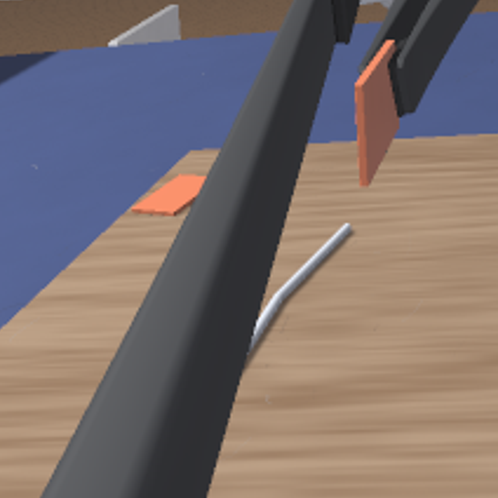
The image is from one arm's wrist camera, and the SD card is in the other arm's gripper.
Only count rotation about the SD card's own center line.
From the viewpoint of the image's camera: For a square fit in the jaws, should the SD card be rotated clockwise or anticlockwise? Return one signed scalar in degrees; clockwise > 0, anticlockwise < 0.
-7

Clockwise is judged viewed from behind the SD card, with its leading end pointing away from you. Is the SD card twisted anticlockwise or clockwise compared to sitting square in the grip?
Anticlockwise
